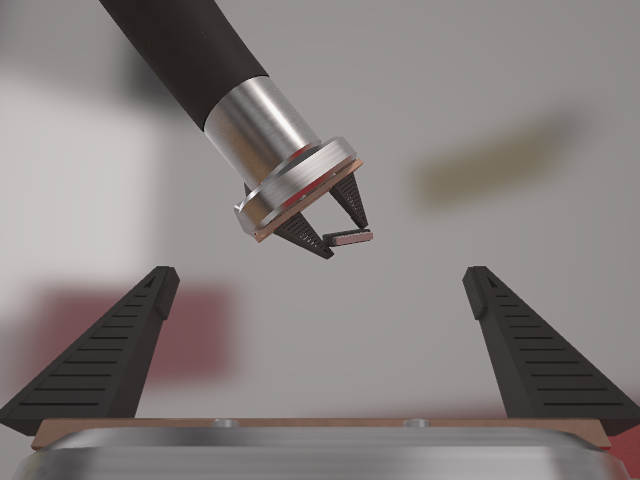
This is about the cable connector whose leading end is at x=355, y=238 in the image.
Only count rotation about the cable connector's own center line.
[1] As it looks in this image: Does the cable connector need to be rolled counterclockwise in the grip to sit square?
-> yes
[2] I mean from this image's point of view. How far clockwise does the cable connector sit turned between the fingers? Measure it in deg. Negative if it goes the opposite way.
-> 26
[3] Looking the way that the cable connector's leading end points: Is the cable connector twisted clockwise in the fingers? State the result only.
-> no
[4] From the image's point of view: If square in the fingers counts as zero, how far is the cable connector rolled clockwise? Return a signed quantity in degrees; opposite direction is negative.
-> 26
